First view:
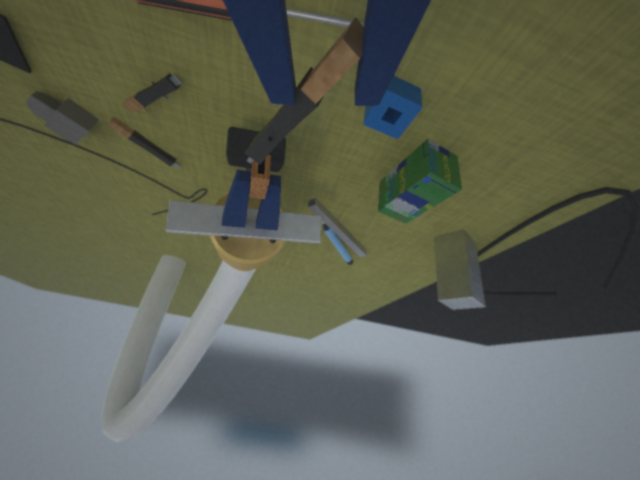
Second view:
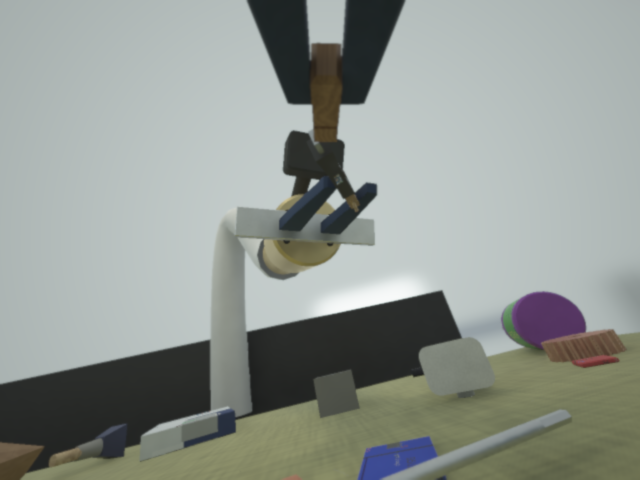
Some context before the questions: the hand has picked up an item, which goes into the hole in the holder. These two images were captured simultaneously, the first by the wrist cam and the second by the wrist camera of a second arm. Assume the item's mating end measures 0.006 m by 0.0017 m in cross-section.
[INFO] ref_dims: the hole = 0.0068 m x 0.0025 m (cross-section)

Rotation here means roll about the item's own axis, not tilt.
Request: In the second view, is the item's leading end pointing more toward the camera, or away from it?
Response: Toward
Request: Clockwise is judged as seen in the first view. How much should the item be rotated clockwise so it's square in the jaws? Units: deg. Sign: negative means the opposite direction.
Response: -24
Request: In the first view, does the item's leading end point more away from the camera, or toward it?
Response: Away
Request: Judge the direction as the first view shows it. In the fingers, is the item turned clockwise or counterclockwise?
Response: Clockwise
